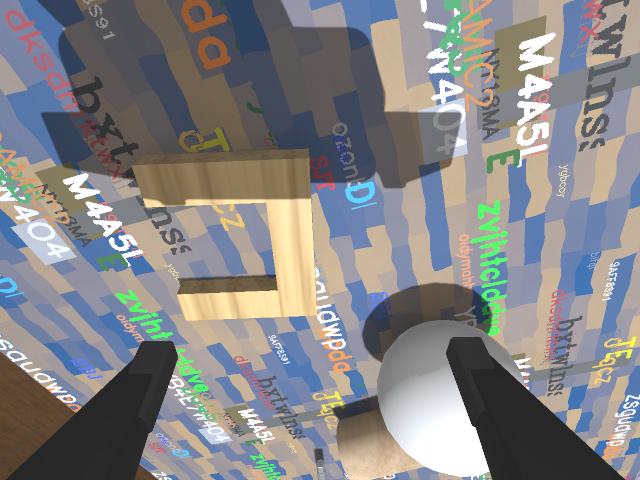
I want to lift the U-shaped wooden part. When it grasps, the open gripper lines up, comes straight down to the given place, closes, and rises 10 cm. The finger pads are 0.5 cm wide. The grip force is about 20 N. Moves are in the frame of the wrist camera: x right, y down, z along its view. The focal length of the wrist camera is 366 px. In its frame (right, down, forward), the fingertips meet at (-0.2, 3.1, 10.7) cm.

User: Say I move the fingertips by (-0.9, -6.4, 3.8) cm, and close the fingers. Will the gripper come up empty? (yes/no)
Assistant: yes

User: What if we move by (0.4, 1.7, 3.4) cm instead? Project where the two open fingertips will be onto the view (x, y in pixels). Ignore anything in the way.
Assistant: (222, 367) and (426, 364)

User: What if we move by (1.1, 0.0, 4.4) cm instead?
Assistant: (244, 317) and (436, 314)

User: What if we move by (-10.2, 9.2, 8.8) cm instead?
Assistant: (50, 472) and (200, 469)

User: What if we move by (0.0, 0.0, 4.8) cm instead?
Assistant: (221, 315) and (408, 313)
